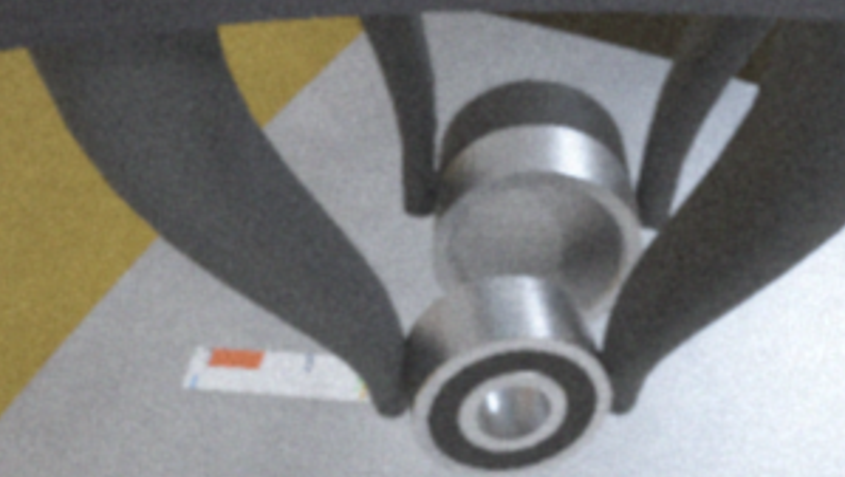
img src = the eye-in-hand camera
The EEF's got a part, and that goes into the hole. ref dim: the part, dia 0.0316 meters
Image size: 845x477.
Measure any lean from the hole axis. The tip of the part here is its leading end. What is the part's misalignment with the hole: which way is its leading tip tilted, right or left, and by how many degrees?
Left, 10 degrees
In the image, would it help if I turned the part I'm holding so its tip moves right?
Yes
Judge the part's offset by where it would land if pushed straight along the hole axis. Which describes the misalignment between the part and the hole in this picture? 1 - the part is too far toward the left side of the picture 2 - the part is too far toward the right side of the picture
1
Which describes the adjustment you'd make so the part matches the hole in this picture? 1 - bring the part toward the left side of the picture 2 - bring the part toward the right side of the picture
2
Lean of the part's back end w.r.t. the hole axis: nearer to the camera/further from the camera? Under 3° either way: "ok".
ok
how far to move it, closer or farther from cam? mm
farther, 4 mm
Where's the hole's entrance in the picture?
(537, 258)
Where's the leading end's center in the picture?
(497, 351)
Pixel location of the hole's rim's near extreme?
(536, 188)
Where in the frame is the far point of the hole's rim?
(538, 320)
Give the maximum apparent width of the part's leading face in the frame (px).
190
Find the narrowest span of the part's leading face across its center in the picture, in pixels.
138
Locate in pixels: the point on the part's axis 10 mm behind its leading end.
(508, 393)
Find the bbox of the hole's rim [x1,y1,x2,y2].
[452, 188, 622, 320]
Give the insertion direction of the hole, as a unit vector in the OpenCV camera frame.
[0.00, -0.74, 0.67]
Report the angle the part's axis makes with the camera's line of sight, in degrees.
43
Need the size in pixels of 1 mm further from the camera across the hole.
4.1
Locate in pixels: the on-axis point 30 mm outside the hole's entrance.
(543, 372)
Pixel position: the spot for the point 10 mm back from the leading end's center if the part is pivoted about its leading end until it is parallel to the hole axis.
(497, 396)
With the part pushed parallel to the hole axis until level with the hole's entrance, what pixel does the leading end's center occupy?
(496, 244)
